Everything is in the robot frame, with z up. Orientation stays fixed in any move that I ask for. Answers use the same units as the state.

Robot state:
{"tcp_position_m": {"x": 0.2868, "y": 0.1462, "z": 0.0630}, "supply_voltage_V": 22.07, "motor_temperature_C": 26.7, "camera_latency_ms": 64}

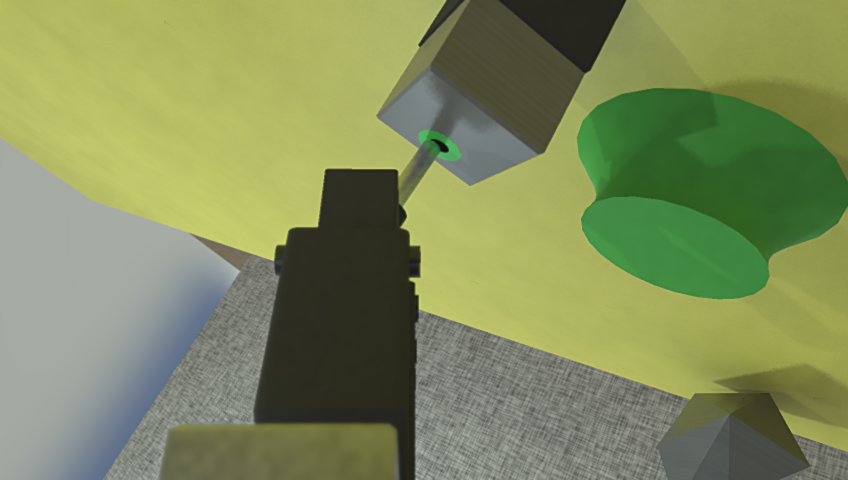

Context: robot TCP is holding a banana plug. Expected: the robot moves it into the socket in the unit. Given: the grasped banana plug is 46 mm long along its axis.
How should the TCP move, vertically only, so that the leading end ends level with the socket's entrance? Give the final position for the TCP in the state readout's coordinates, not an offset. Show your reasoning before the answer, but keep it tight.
Now at {"x": 0.2868, "y": 0.1462, "z": 0.0630}
Move by {"x": 0.0000, "y": 0.0000, "z": -0.0004}
x: 0.2868 + 0.0000 = 0.2868
y: 0.1462 + 0.0000 = 0.1462
z: 0.0630 - 0.0004 = 0.0626
Answer: {"x": 0.2868, "y": 0.1462, "z": 0.0626}
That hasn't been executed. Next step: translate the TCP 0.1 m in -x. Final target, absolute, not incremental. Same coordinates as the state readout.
{"x": 0.1868, "y": 0.1462, "z": 0.0630}
